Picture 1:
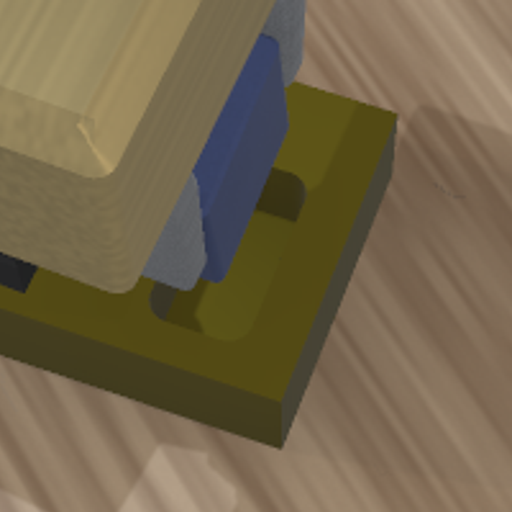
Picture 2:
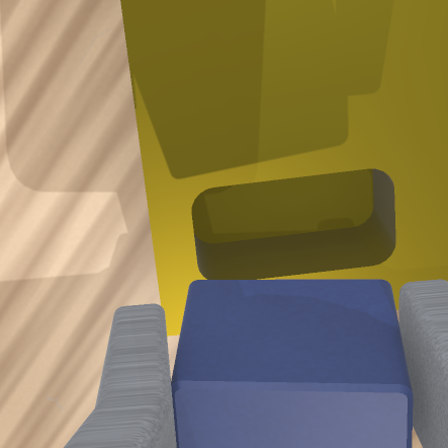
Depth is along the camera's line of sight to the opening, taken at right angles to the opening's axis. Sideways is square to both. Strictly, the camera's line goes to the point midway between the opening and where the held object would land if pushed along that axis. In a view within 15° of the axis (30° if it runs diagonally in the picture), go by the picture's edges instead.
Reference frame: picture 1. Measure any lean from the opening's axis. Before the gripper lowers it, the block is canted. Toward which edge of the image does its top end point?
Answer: Left
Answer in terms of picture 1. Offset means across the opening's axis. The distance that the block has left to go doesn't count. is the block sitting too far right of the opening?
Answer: no
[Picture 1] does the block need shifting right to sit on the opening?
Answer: yes
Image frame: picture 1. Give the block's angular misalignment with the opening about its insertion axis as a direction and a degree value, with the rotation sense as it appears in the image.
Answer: clockwise 2 deg
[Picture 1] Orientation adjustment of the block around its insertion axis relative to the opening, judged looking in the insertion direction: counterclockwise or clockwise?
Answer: counterclockwise
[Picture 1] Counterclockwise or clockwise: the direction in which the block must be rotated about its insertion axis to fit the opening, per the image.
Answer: counterclockwise
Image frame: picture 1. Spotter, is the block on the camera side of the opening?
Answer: Yes
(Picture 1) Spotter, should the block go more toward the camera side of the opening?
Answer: No
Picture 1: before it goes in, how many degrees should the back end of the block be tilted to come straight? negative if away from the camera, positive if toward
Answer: -9°
